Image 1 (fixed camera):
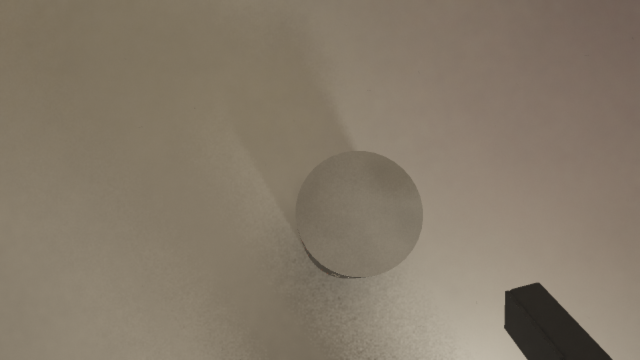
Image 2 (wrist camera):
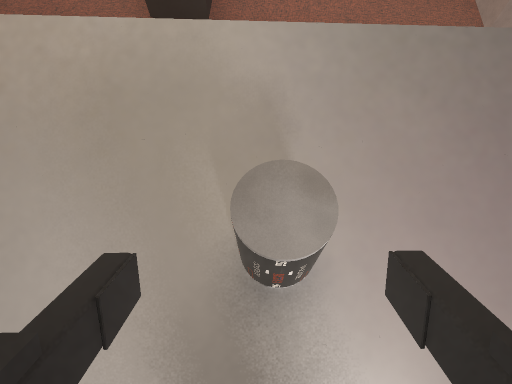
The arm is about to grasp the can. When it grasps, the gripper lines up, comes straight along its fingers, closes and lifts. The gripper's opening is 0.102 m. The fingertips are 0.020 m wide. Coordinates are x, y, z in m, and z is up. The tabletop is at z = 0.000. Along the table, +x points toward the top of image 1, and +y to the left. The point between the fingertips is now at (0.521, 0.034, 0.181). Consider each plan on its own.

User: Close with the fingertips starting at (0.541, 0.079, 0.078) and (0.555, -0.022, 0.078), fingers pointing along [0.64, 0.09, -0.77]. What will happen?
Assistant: It slips out as the fingers close.

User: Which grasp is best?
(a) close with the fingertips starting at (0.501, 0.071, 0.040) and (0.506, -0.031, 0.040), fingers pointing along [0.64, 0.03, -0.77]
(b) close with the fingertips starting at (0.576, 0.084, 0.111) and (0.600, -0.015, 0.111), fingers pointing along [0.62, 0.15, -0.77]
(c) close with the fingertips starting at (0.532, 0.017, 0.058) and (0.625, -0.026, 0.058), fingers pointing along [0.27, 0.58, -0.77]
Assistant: (b)

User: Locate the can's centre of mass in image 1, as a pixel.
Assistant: (351, 224)

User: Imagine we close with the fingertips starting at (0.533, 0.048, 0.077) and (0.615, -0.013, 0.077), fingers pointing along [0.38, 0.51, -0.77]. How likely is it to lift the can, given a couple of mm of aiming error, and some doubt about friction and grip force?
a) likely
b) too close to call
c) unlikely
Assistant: a

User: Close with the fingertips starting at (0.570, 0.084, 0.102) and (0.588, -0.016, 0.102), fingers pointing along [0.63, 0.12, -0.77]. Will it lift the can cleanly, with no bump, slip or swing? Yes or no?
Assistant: Yes

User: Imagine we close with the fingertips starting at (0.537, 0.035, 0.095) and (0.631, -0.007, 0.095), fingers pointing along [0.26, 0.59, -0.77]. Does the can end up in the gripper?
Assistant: Yes
